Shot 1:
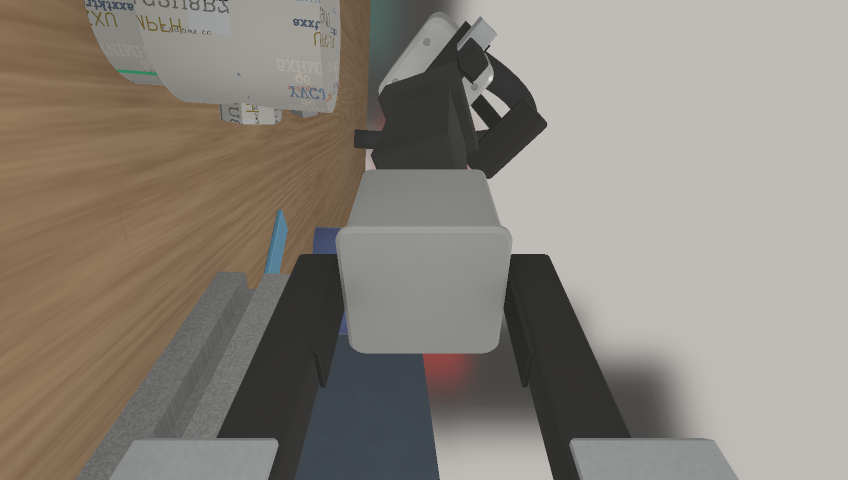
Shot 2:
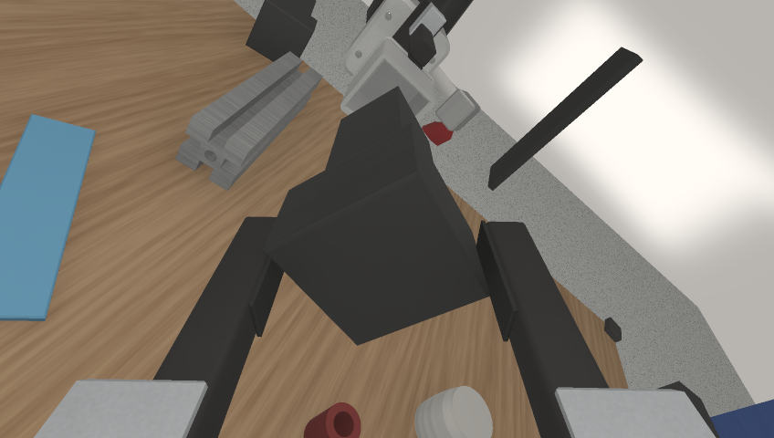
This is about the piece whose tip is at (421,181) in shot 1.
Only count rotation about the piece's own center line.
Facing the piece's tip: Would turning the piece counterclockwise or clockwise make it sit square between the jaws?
counterclockwise
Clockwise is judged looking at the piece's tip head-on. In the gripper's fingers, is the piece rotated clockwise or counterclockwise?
clockwise
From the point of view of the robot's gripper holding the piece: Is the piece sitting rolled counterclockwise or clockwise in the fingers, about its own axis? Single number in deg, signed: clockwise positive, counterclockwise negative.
-31
